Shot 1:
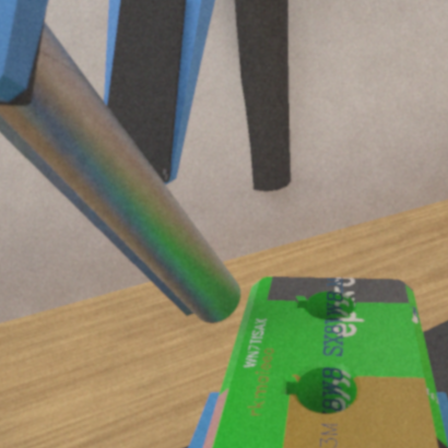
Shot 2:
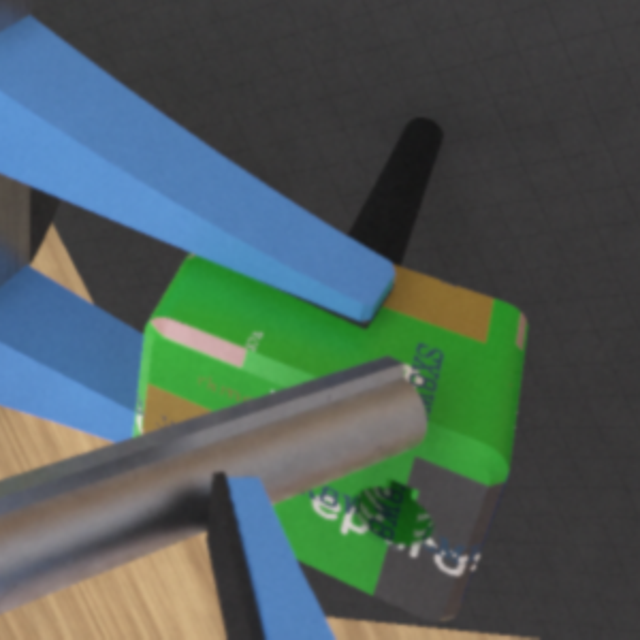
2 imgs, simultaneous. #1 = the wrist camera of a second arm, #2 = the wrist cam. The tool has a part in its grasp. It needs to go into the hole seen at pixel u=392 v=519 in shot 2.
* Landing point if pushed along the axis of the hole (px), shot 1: (217, 311)
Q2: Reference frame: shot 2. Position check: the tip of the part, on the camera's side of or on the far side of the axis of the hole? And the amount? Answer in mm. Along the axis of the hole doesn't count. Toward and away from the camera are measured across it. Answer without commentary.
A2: Camera's side, 22.0 mm
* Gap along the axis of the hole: 2.8 mm
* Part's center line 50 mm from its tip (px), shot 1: (76, 132)
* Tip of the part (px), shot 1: (217, 298)
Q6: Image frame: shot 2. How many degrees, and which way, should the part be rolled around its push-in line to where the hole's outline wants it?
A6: 15.7° clockwise.
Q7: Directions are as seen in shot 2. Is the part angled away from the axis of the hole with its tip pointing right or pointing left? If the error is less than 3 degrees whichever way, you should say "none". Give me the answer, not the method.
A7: Right
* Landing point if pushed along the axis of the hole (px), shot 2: (397, 392)
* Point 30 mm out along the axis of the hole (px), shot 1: (331, 163)
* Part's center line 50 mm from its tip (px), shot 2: (54, 531)
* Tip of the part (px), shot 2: (393, 408)
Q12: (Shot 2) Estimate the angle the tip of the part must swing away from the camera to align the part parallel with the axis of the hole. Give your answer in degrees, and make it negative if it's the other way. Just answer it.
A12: -13.2
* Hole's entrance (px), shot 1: (330, 302)
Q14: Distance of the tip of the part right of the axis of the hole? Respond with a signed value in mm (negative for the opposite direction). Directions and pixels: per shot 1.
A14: -22.2
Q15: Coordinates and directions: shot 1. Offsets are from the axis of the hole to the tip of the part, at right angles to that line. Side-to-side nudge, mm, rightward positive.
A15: 22.2 mm
